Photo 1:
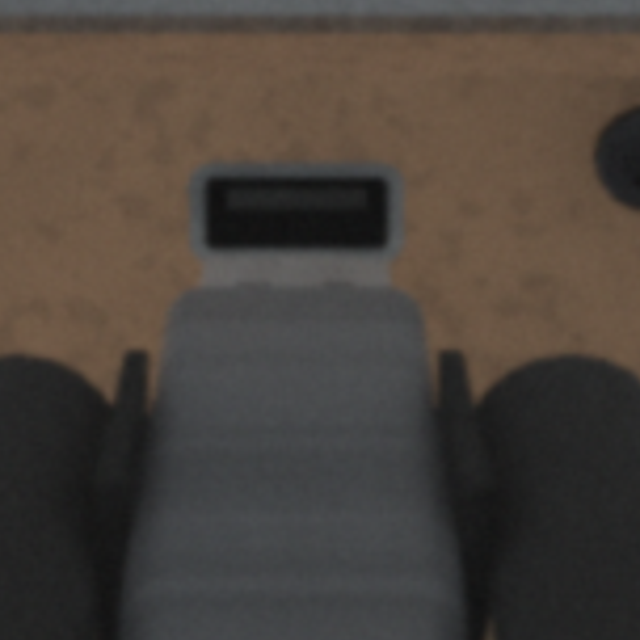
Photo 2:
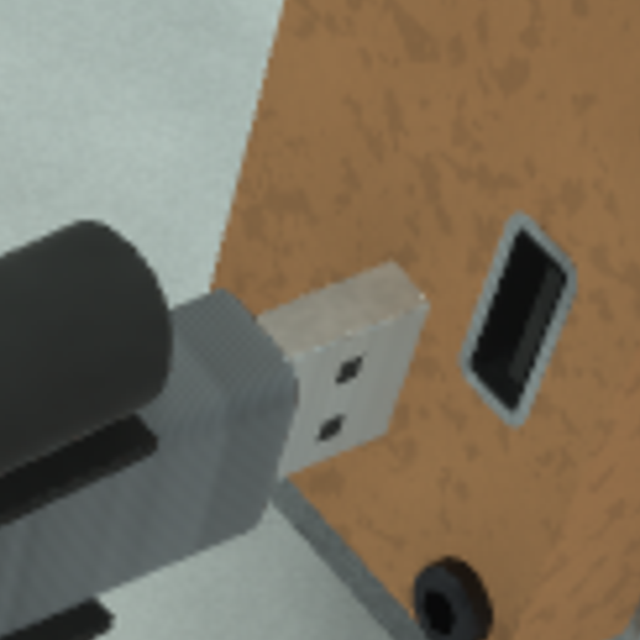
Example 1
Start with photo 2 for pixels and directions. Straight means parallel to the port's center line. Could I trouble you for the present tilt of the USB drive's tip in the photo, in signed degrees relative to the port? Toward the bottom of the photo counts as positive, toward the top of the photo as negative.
+2°
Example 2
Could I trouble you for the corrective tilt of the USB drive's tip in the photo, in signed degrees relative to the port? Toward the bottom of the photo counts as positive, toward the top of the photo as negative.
-2°
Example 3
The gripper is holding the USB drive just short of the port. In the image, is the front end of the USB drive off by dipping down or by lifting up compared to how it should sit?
down
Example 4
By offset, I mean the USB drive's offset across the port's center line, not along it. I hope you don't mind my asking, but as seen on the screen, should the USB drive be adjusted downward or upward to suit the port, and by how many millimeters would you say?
Downward, 2 mm
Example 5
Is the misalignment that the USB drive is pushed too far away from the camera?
Yes
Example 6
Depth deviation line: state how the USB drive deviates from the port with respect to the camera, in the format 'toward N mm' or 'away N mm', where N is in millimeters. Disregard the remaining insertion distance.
away 1 mm
